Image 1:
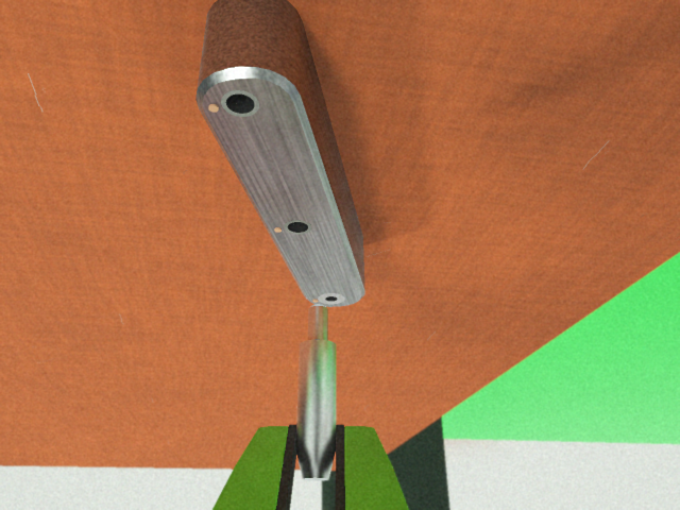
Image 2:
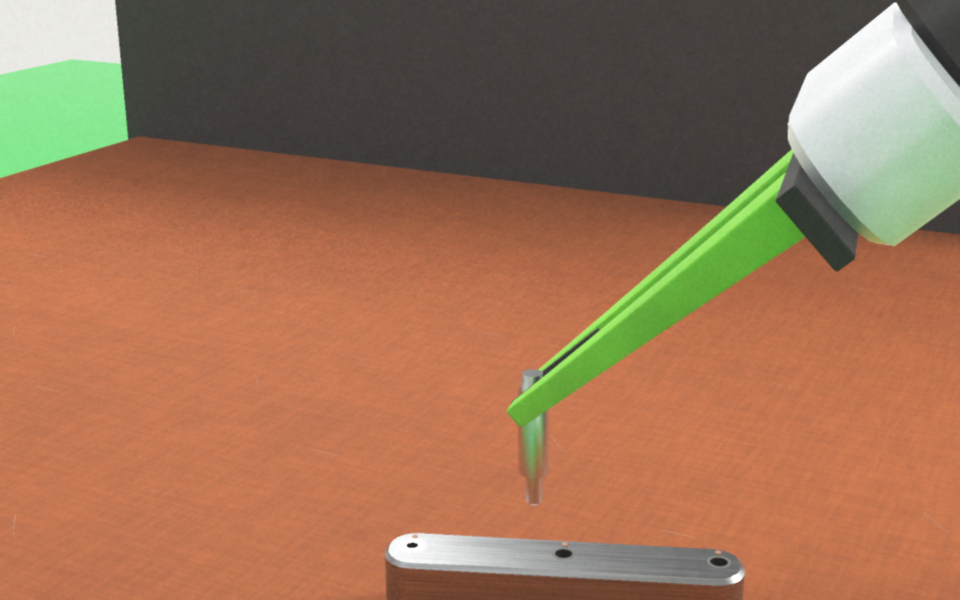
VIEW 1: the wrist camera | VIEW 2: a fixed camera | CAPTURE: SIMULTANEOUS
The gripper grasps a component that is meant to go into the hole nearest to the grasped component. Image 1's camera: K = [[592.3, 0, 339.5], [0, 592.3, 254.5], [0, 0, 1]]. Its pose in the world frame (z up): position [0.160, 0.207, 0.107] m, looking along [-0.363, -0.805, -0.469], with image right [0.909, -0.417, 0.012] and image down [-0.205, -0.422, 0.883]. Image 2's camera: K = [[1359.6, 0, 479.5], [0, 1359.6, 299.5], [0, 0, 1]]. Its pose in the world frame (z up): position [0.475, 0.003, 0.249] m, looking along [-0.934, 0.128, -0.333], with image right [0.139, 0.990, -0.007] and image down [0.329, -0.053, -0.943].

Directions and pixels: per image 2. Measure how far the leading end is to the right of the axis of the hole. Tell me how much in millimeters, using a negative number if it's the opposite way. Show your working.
Leading end at [534, 502], hole at [563, 553]
Gap along the axis ≈ 20.2 mm
Pushed straight in, it lands at [533, 558]
Its miss has a component of 29.7 px to the left
Scale that way ≈ 3.08 px/mm
Offset = 29.7 / 3.08 = 9.6 mm
Answer: -9.6
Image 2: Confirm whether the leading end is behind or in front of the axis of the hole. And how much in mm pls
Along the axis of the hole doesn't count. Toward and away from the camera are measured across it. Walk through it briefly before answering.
Image 2: leading end at [534, 502], hole at [563, 553]
Image 1: leading end at [318, 306], hole at [297, 227]
Let g be the gap along the axis, d the offset away from image 2's camera, and s the offset to the right in image 2
s ≈ -9.6 mm
In image 2 it looks 15.8 mm out along the axis: 0.87 g + 0.5 d + 0.01 s = 15.8
In image 1 it looks 6.1 mm across the axis (right is positive): -0.95 d - 0.31 s = 6.1
Solving: g = 20.2 mm, d = -3.3 mm
Answer: In front, 3.3 mm
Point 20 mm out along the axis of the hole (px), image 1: [296, 293]
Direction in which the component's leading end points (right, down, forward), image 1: [0.00, -0.89, 0.45]
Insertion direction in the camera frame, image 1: [-0.01, -0.88, 0.47]
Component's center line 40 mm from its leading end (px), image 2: [532, 386]
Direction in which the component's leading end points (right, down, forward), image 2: [0.02, 0.95, 0.32]
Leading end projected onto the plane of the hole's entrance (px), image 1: [318, 242]
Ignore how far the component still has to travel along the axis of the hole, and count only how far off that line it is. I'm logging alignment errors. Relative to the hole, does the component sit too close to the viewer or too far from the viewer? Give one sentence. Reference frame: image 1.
It sits too far from the viewer.
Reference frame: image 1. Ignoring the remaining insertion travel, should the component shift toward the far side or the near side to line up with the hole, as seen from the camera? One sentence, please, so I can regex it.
It should shift toward the near side.
